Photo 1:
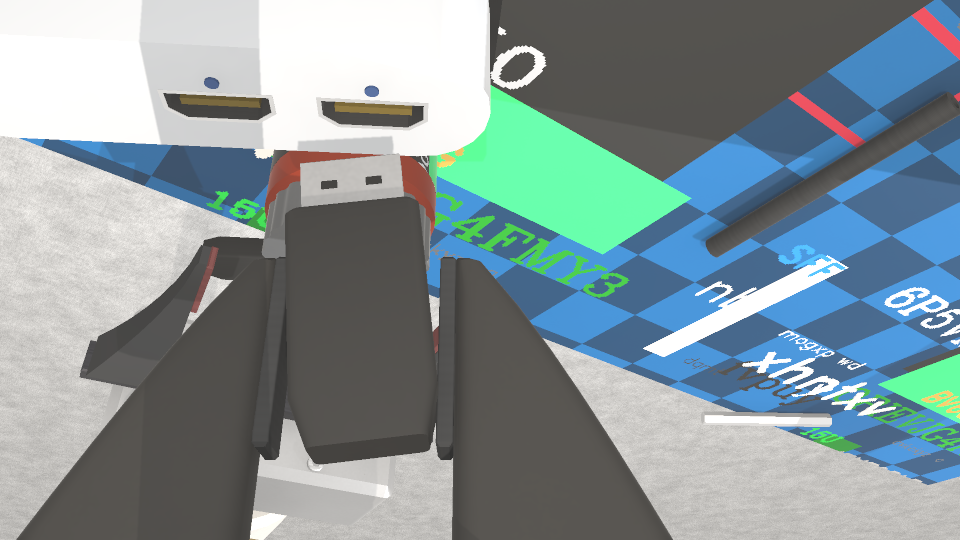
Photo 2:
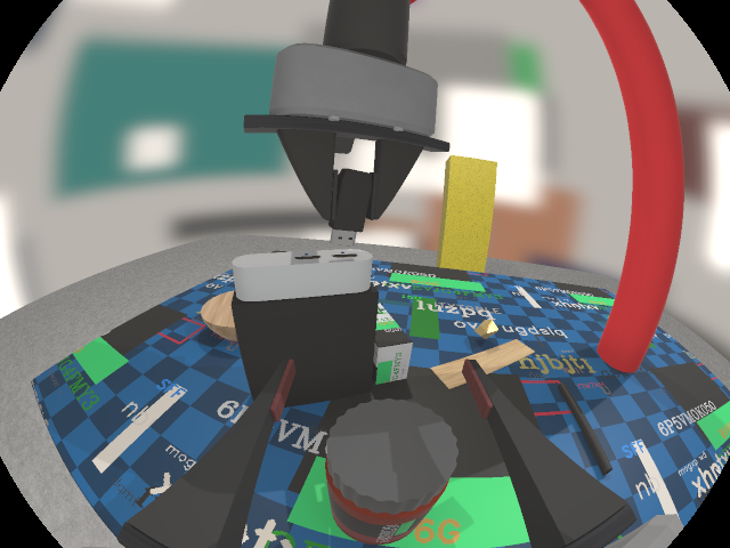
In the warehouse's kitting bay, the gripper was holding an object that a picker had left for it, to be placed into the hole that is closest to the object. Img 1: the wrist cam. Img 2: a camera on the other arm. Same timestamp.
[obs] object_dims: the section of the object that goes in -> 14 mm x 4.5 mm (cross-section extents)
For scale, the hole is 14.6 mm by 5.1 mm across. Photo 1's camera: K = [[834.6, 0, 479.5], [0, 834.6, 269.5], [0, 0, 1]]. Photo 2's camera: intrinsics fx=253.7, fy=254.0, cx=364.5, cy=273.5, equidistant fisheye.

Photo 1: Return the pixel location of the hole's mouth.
(373, 114)
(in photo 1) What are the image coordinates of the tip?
(352, 166)
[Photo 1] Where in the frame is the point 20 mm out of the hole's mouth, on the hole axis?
(364, 232)
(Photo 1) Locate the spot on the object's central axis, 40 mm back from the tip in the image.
(368, 437)
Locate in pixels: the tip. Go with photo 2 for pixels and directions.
(342, 244)
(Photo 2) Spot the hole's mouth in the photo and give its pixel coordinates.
(345, 255)
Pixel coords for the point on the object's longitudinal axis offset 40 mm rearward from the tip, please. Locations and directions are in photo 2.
(356, 173)
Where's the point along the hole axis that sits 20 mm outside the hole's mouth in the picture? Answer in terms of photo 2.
(347, 221)
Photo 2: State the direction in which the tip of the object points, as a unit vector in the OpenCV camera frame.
[-0.19, 0.92, 0.34]
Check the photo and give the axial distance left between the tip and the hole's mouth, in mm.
8 mm
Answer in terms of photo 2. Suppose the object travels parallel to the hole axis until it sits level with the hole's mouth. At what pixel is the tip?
(342, 257)
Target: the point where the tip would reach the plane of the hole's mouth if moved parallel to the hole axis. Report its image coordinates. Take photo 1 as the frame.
(355, 124)
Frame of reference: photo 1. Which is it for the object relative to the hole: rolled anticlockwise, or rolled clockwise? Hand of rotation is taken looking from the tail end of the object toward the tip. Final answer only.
anticlockwise
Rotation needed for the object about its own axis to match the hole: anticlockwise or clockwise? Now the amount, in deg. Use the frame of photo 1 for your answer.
clockwise, 4 degrees
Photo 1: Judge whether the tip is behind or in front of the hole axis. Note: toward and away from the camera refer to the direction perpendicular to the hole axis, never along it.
behind
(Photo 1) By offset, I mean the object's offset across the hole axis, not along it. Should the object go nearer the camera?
Yes
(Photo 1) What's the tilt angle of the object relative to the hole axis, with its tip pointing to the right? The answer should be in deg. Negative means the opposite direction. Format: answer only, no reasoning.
-7
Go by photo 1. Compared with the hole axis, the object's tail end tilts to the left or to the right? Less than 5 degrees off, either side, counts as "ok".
right
